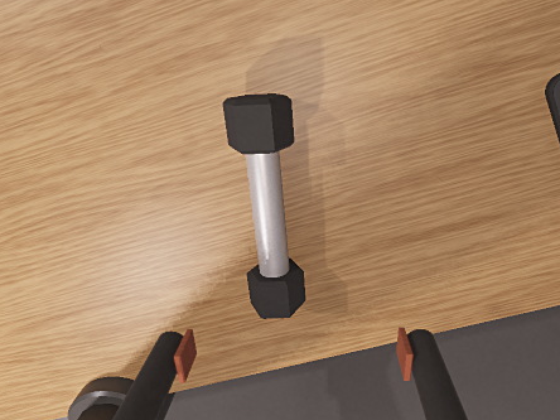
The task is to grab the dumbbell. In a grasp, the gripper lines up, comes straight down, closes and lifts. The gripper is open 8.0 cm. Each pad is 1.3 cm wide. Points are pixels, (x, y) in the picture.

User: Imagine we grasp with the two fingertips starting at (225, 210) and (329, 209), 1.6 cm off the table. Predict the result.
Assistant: It's held firmly, and lifts cleanly.
